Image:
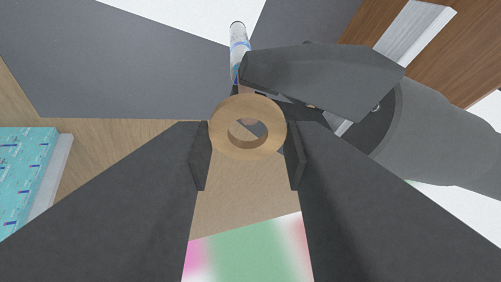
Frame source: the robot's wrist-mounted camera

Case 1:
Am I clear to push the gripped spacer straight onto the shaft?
Not yet. Swing the gripped spacer's back end 4° to the right and 2° further from the camera, pivoting on its leading end. Then slide it straight on.
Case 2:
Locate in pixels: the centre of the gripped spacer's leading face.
(247, 126)
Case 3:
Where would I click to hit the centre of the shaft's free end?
(250, 119)
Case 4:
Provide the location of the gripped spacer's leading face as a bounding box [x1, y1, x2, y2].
[210, 92, 284, 152]
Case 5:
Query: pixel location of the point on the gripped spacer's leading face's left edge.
(211, 129)
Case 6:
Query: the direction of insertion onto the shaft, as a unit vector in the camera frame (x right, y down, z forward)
[-0.09, -0.69, 0.72]
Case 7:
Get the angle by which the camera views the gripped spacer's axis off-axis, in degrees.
38°
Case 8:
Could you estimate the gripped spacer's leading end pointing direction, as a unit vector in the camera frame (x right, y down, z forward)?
[-0.01, -0.67, 0.74]
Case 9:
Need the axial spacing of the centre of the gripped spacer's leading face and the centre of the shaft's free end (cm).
0.35 cm
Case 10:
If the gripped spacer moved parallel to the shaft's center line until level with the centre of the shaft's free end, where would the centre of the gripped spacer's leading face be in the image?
(247, 121)
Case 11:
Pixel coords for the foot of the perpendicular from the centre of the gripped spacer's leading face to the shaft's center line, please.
(250, 124)
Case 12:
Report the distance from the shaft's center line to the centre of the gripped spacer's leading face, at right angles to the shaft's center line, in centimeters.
0.16 cm
